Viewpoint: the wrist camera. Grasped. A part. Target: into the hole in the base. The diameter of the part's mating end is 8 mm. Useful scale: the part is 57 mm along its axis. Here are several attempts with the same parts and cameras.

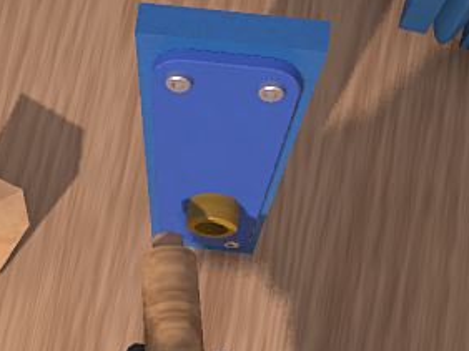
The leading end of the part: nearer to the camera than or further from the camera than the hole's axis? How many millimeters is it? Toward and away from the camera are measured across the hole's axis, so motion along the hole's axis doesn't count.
Nearer, 7.7 mm
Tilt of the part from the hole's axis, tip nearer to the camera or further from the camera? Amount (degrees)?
Further, 13 degrees
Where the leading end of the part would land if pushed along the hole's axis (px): (171, 212)
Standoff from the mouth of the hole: 7.4 mm

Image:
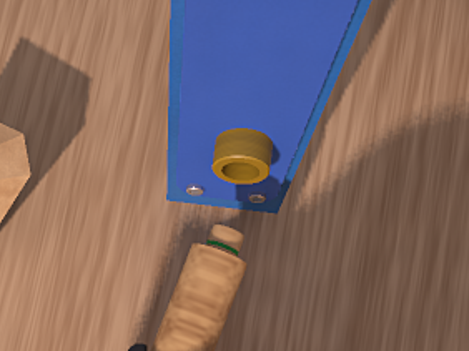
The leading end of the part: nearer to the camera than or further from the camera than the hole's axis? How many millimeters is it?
Further, 1.7 mm
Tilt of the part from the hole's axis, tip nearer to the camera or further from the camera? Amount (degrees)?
Nearer, 10 degrees
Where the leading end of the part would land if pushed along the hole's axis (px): (235, 174)
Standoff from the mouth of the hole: 14.3 mm

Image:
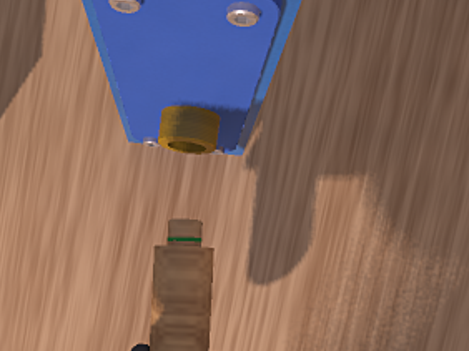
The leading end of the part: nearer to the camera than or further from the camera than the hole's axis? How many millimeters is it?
Nearer, 2.3 mm
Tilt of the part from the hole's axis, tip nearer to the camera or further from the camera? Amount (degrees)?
Nearer, 2 degrees
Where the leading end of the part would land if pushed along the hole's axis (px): (195, 145)
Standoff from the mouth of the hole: 17.0 mm
